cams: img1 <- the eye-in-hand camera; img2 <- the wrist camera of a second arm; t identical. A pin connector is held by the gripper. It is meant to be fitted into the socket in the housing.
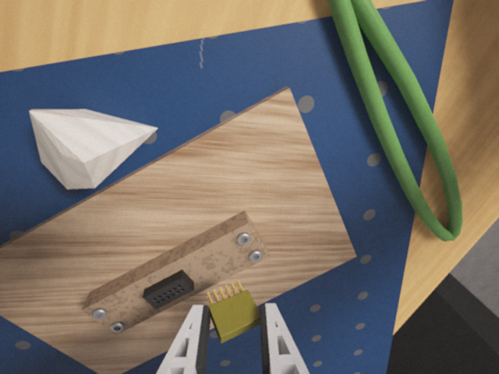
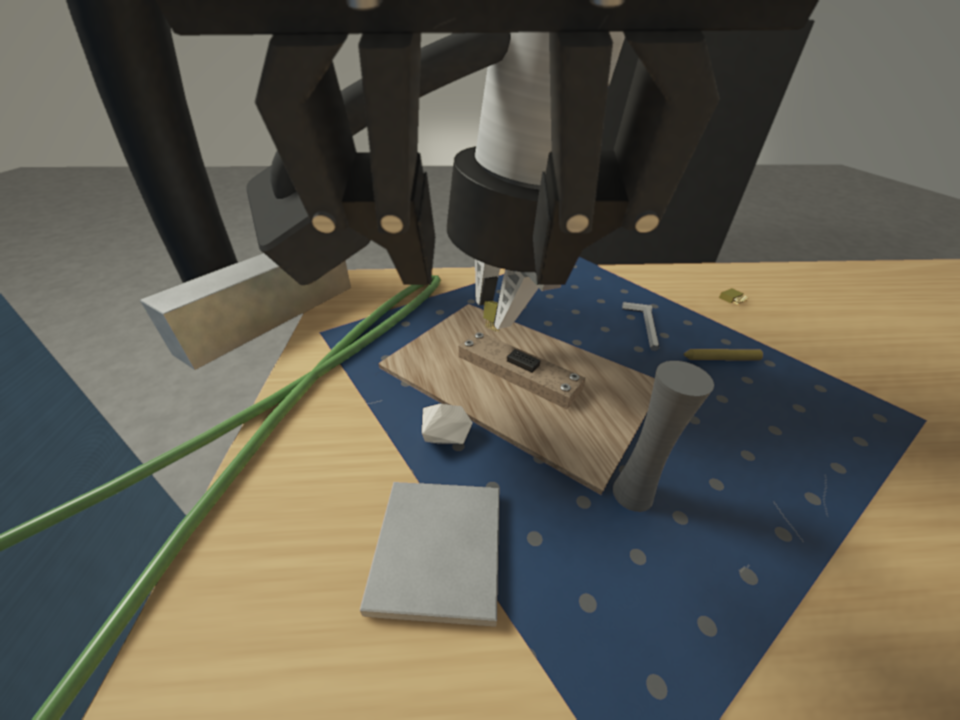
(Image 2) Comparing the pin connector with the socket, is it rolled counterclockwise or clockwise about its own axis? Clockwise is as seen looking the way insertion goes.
clockwise
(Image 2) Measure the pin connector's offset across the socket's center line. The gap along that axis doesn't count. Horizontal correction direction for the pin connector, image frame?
right
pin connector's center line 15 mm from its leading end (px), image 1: (238, 323)
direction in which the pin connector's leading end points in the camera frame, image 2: [-0.10, 0.95, 0.29]
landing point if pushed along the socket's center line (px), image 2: (491, 342)
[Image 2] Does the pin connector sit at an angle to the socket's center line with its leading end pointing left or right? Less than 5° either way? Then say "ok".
ok
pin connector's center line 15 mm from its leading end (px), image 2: (494, 307)
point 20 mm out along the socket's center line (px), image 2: (526, 332)
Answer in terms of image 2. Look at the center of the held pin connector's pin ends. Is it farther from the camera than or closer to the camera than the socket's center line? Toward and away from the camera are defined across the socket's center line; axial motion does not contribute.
farther
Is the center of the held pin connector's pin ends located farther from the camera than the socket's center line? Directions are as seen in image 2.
yes
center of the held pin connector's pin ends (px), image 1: (223, 288)
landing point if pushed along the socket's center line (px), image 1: (220, 268)
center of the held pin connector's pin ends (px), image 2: (491, 329)
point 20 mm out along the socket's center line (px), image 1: (164, 336)
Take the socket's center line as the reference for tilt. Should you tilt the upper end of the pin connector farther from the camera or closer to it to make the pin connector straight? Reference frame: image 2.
closer
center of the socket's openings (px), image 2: (523, 357)
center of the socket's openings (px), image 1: (168, 294)
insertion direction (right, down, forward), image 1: [-0.18, -0.46, 0.87]
